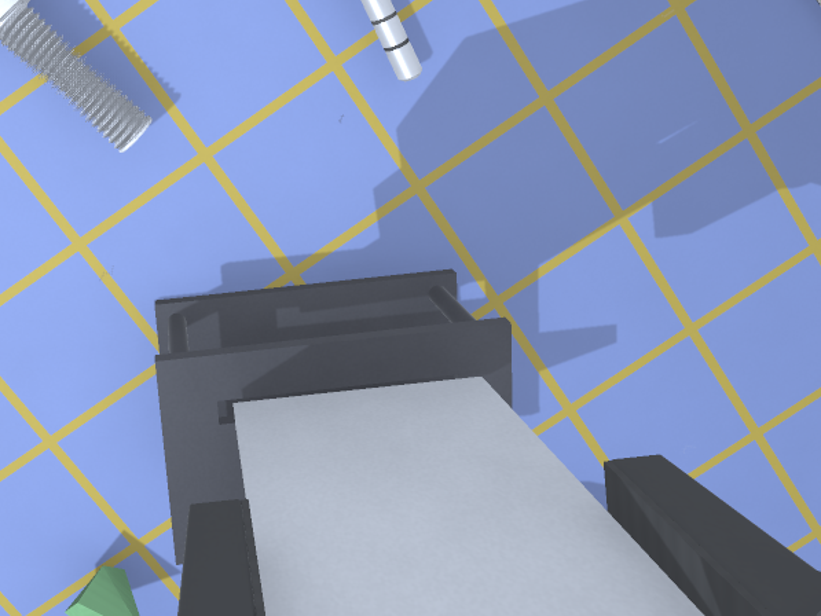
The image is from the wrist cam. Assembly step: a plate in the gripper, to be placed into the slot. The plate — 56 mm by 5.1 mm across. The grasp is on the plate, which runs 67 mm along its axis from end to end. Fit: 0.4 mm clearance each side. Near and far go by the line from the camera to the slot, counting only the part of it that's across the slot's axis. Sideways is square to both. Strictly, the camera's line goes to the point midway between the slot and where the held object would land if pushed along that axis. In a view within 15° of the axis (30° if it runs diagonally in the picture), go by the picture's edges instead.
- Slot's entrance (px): [339, 399]
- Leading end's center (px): [357, 400]
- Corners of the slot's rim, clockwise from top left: [217, 401], [459, 374], [460, 397], [219, 424]
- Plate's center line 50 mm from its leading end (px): [451, 583]
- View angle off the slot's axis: 37°
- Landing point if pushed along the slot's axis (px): [351, 388]
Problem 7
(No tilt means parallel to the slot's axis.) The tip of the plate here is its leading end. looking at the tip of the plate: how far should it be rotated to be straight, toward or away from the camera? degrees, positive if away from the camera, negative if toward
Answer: -6°
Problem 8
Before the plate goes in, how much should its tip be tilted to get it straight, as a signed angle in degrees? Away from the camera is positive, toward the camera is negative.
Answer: -6°
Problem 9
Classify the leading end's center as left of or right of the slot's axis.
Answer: Right
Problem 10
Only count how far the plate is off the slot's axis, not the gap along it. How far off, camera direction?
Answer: 1 mm too close to the camera.
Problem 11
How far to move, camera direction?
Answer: 1 mm away from the camera.
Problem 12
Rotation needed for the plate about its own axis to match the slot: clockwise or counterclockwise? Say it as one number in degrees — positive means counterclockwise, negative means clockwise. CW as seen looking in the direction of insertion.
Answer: -1
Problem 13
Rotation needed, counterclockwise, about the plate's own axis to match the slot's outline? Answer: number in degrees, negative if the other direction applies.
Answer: -1
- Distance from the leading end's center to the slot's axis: 4 mm
